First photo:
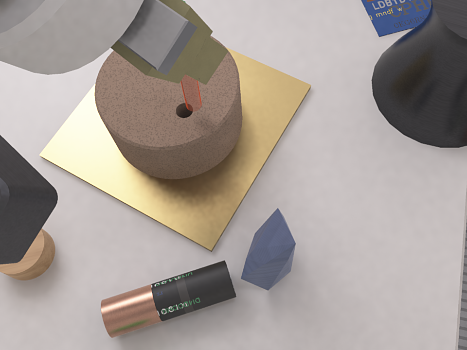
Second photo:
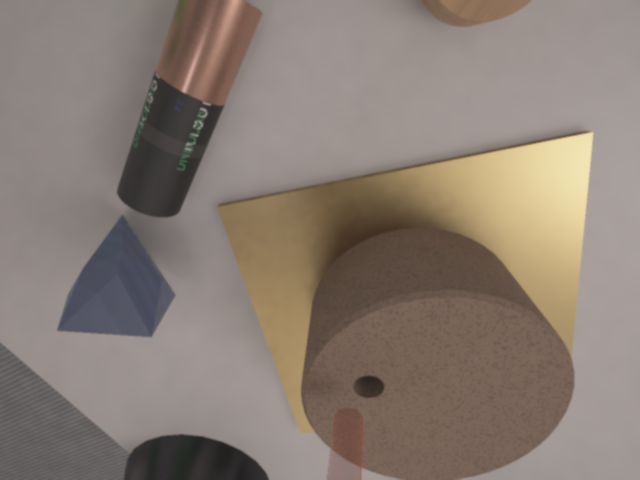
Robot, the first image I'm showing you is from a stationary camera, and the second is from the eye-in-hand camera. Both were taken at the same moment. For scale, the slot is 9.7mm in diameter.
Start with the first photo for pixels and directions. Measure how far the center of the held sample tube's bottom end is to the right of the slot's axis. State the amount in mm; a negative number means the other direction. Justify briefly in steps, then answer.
Leading end at [193, 105], slot at [184, 110]
Gap along the axis ≈ 8.6 mm
Pushed straight in, it lands at [195, 113]
Its miss has a component of 10.5 px to the right
Scale that way ≈ 1.8 px/mm
Offset = 10.5 / 1.8 = 5.8 mm
Answer: 5.8
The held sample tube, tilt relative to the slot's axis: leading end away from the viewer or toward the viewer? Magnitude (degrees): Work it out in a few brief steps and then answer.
If it were straight, the held sample tube would be seen about 32° from end-on
It's seen about 27° from end-on
Its rear end leans 32 - 27 = 5° toward the viewer, so its leading end points away from the viewer
Answer: Away, 5 degrees
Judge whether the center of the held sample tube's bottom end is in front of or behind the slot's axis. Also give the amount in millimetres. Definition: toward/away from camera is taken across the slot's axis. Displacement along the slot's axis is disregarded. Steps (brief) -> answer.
The first photo: leading end at [193, 105], slot at [184, 110]
The second photo: leading end at [349, 416], slot at [368, 387]
Let g be the gap along the axis, d the offset away from the first photo's camera, and s the offset to the right in the first photo
s ≈ 5.8 mm
In the first photo it looks 1.5 mm out along the axis: 0.53 g + 0.85 d - 0.02 s = 1.5
In the second photo it looks 7.9 mm out along the axis: 0.75 g + 0.42 d + 0.51 s = 7.9
Solving: g = 8.5 mm, d = -3.4 mm
Answer: In front, 3.4 mm
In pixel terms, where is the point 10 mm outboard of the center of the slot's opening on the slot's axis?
[181, 100]
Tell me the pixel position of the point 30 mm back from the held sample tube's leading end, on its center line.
[188, 76]
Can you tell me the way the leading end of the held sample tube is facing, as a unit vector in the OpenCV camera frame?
[0.01, 0.32, 0.95]
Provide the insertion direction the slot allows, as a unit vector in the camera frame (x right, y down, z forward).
[0.05, 0.39, 0.92]
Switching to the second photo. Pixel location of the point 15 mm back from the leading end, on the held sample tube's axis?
[345, 466]
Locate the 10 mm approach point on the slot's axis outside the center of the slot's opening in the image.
[370, 415]
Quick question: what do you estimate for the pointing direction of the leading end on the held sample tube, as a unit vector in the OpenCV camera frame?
[0.14, -0.41, 0.90]
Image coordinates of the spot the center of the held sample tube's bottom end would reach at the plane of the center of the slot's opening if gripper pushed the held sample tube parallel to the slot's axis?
[348, 392]
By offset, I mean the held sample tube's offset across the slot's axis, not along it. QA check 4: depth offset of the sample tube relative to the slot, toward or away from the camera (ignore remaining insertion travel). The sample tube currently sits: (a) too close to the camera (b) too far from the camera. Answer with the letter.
b
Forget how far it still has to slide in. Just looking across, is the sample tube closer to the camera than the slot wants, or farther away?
farther away
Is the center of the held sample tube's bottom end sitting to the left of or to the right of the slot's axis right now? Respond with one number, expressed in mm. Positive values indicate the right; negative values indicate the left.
-6.3
